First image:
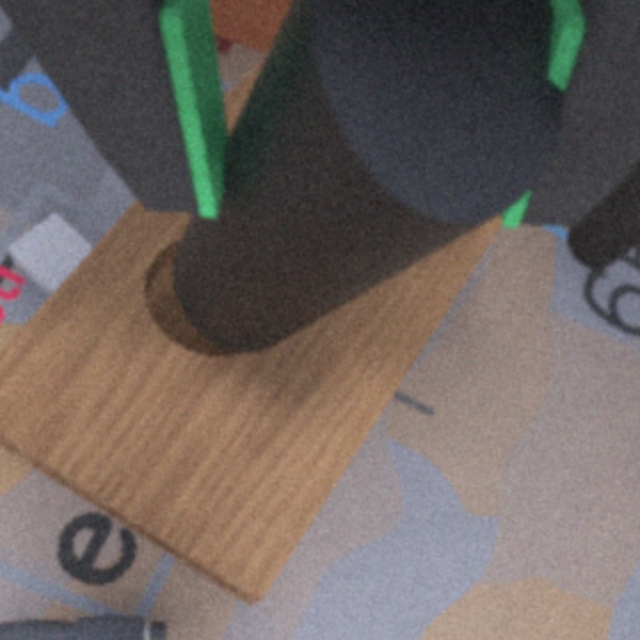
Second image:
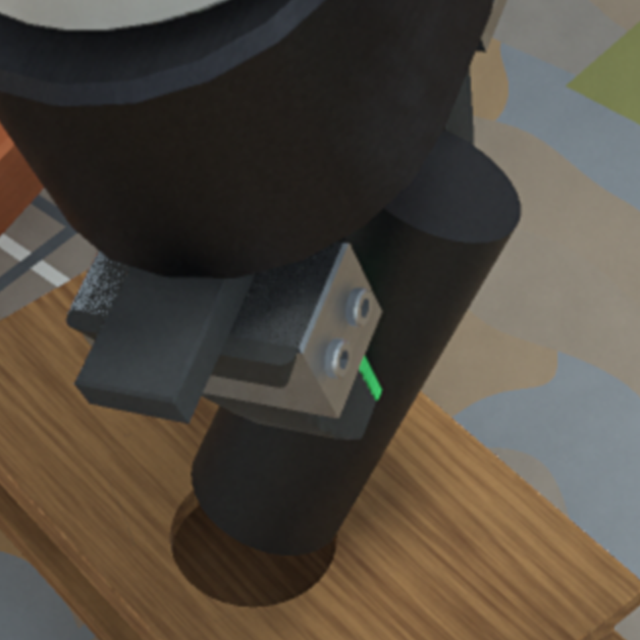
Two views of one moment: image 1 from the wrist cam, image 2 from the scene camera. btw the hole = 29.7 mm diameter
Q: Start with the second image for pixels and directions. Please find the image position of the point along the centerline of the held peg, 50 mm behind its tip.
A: (376, 287)
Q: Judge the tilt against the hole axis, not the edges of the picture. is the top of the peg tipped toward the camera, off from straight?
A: no
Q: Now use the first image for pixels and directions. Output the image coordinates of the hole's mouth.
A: (213, 294)
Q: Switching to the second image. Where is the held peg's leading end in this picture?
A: (267, 491)
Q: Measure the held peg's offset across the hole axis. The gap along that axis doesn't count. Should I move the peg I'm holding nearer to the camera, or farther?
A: I should move it nearer.
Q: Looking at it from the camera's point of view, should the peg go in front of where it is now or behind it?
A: front
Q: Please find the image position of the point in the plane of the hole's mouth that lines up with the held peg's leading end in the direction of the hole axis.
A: (267, 512)
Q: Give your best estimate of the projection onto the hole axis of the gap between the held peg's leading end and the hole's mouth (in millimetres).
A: 6.2 mm
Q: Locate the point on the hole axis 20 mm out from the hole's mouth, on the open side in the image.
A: (253, 467)
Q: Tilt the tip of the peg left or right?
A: Right
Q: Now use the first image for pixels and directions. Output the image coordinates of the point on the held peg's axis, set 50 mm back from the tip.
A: (344, 172)
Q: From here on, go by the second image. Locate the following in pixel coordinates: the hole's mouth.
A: (253, 535)
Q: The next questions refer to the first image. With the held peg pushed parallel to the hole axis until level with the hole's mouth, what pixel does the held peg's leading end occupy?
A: (238, 300)
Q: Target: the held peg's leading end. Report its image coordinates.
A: (240, 283)
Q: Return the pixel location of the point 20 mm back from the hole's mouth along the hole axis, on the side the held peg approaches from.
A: (215, 230)
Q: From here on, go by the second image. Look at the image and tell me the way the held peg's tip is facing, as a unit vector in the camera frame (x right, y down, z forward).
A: [-0.33, 0.70, 0.64]
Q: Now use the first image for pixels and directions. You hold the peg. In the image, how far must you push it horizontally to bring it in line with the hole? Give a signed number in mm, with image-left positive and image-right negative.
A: +5.6 mm
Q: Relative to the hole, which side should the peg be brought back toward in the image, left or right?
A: Left
